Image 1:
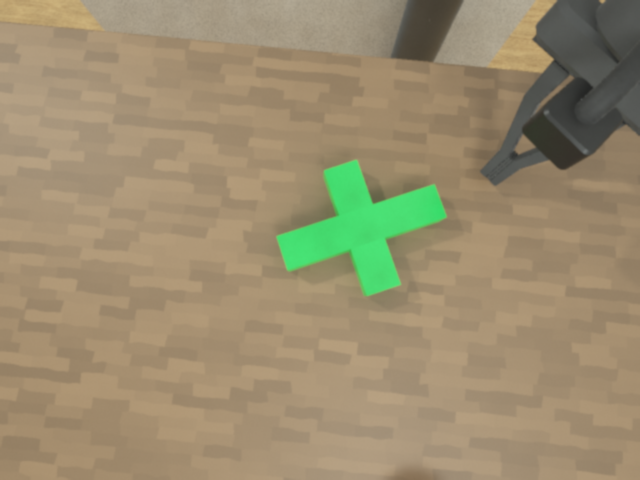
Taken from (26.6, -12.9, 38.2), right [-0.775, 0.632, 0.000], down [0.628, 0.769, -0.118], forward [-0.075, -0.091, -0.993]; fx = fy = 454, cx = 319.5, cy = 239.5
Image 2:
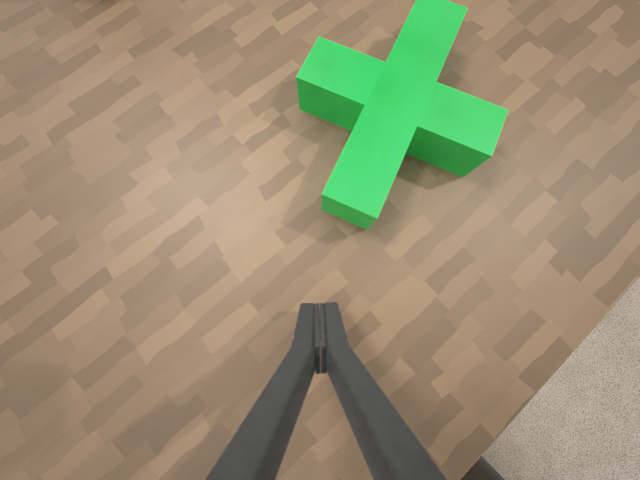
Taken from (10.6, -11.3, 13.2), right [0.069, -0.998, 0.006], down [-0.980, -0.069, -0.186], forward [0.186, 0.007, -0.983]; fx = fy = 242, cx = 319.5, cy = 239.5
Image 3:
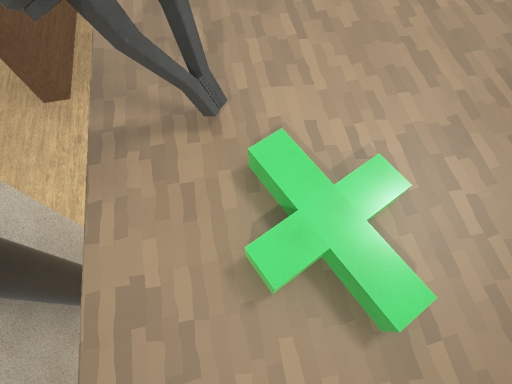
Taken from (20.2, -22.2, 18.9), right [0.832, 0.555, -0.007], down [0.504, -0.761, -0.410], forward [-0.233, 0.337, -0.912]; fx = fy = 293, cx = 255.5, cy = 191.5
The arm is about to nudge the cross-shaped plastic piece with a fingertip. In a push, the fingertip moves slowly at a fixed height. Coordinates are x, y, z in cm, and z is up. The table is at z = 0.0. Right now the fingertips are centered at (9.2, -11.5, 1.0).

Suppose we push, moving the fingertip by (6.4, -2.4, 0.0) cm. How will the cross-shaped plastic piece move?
It slides along with almost no turn.

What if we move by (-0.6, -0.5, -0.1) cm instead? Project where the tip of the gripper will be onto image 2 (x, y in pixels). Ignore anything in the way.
(329, 328)

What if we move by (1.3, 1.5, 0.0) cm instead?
(291, 284)

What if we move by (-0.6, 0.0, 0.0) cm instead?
(318, 328)

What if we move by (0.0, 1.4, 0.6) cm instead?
(289, 314)
